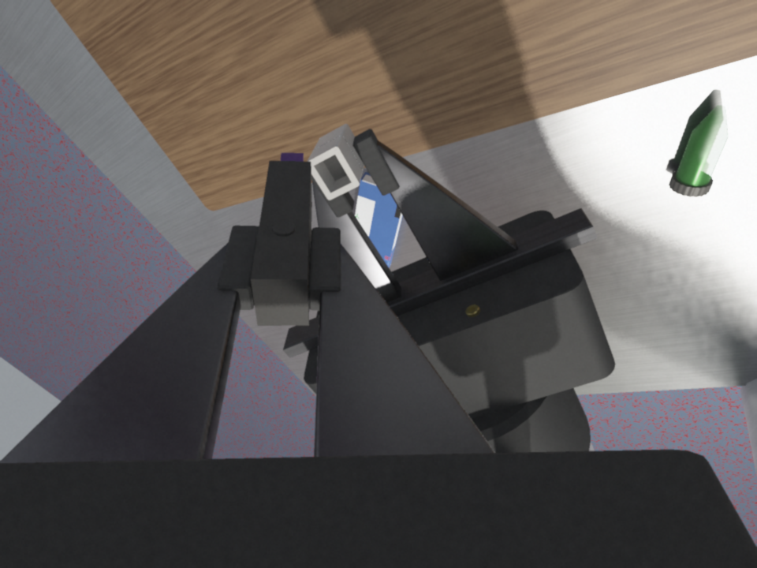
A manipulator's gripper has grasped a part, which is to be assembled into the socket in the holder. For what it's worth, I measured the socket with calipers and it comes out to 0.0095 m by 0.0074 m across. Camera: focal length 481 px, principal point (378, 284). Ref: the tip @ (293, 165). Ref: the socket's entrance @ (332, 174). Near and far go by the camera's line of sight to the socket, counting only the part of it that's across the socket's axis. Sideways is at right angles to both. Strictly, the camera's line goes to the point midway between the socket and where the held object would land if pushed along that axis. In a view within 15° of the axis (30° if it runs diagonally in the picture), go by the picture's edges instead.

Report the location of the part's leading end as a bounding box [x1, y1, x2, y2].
[281, 152, 303, 177]
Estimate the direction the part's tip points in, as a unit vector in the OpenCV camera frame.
[-0.08, -0.69, 0.72]
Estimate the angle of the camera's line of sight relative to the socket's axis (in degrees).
23°
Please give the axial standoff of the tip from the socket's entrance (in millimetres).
1.2 mm
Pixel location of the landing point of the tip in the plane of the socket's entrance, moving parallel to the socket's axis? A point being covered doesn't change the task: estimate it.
(293, 163)
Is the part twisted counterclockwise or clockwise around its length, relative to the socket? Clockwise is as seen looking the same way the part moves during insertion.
Clockwise
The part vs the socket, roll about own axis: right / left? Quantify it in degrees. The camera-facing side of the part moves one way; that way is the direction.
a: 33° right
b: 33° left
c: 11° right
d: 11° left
a
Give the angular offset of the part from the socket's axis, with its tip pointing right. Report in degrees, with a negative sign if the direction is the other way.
-12
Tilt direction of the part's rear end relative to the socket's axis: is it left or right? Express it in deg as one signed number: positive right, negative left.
12
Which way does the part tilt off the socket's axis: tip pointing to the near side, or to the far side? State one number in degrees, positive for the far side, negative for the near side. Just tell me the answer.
-5
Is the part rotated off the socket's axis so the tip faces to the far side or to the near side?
Near side
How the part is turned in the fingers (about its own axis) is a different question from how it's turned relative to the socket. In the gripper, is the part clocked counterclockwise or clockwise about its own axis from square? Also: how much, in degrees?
0°
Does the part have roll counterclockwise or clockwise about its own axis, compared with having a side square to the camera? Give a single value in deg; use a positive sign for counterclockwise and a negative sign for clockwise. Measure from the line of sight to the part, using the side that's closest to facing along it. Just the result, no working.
7
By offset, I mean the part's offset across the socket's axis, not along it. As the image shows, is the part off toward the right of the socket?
No
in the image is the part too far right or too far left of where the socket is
too far left
